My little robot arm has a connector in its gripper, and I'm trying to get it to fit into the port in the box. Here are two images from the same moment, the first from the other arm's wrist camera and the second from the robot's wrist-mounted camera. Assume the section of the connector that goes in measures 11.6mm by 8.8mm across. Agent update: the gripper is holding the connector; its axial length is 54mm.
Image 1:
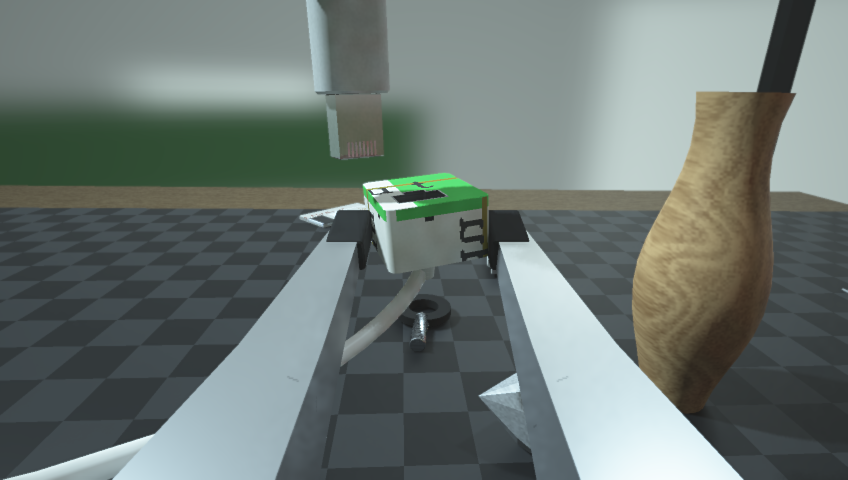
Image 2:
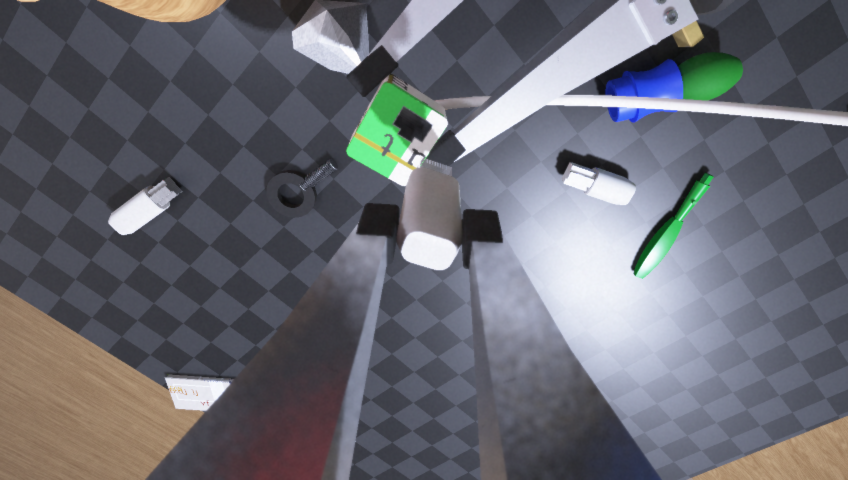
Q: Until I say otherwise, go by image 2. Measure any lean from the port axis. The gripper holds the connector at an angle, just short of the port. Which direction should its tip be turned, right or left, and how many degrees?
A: Left, 3.2 degrees
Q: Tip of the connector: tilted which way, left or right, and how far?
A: 3.2° to the right
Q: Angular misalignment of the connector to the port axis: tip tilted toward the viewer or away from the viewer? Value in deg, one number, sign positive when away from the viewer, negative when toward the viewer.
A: 0.4
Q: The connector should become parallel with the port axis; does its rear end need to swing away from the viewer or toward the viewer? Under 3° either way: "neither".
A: neither
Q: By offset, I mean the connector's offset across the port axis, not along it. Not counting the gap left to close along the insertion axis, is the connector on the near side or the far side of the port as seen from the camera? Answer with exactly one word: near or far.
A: far
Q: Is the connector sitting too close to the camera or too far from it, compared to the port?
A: Too far
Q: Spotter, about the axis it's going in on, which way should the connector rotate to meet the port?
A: Clockwise
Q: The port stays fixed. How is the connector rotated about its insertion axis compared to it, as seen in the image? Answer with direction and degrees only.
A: counterclockwise 13.7 degrees
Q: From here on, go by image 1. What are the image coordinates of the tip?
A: [357, 156]
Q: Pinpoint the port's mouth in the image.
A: [419, 196]
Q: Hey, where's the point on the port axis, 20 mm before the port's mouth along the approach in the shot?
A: [413, 114]
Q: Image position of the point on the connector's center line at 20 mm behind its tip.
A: [351, 71]
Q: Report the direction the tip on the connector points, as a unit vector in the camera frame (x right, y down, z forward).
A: [0.02, 0.95, 0.32]
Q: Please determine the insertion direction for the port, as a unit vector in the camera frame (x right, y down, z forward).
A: [0.06, 0.93, 0.35]
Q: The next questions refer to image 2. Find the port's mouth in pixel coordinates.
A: [413, 124]
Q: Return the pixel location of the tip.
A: [433, 170]
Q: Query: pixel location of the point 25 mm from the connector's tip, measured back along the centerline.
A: [431, 200]
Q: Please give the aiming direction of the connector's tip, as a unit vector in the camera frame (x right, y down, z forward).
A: [0.03, -0.52, 0.85]
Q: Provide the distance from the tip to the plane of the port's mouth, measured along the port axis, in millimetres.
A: 10.5
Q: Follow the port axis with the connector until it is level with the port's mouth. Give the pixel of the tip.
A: [432, 159]
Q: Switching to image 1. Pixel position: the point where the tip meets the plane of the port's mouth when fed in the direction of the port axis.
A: [362, 196]
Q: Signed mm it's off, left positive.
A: 14.6 mm
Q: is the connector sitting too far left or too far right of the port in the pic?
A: too far left
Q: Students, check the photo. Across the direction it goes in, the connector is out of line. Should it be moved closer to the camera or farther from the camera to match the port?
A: Closer
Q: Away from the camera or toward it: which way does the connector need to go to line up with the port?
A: toward
